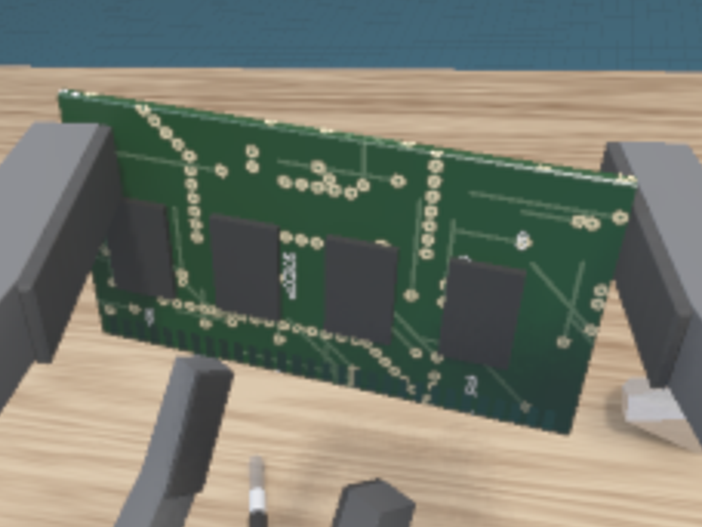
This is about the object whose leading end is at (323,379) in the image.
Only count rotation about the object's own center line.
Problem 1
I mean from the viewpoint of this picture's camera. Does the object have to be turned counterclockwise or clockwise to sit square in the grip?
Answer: Counterclockwise
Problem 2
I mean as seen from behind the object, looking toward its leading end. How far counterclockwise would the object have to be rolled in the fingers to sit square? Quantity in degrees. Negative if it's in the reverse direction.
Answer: 14
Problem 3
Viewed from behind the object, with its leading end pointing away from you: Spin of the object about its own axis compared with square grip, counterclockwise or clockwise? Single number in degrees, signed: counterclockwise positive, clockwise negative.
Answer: -14
